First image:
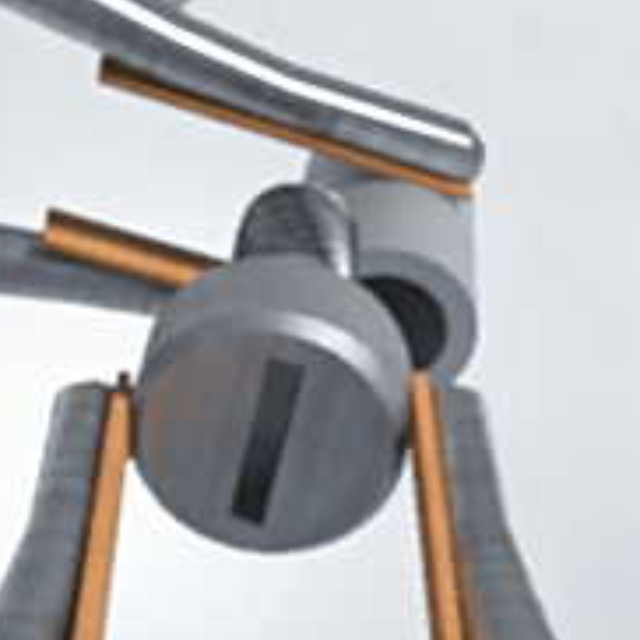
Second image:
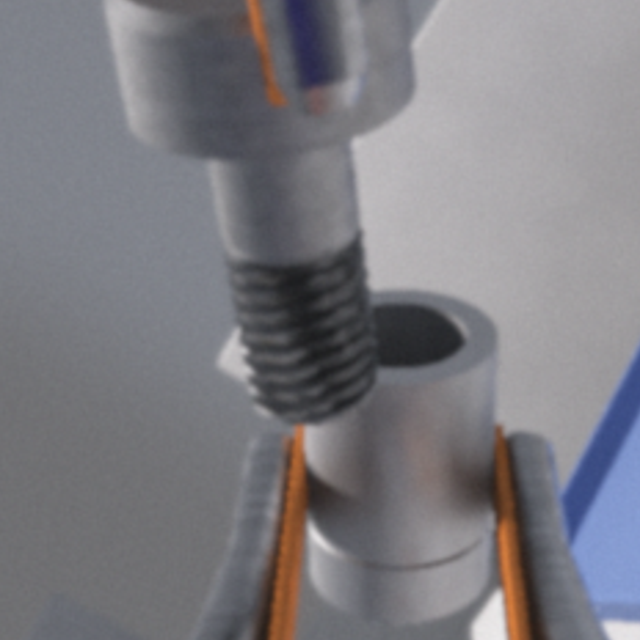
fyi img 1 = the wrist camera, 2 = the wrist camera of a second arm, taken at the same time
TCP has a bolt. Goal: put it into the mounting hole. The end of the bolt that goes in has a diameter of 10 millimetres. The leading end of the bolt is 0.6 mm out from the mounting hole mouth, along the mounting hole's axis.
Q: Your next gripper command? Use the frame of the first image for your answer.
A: Swing the bolt's rear end 6° farther from the camera, pivoting on its leading end. Move the bolt 7 mm right and 9 mm farther from the camera. Then push it straight in.
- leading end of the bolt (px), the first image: (298, 235)
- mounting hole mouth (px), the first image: (382, 330)
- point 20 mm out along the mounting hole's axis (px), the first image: (377, 479)
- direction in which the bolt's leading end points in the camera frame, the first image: [0.07, -0.52, 0.85]
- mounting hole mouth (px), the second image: (399, 334)
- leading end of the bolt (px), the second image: (315, 391)
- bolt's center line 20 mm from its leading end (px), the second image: (279, 144)
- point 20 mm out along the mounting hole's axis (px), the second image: (398, 94)
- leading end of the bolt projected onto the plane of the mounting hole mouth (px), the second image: (316, 397)
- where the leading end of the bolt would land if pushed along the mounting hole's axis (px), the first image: (298, 231)

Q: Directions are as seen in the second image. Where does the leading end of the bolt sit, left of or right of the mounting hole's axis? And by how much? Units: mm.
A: left, 7 mm

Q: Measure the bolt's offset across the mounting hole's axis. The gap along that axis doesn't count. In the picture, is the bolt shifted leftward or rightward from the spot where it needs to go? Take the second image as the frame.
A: It's shifted leftward.

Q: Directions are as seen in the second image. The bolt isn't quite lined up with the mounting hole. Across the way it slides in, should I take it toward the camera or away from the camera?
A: away

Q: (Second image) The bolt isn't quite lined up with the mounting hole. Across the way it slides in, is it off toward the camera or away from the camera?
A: toward
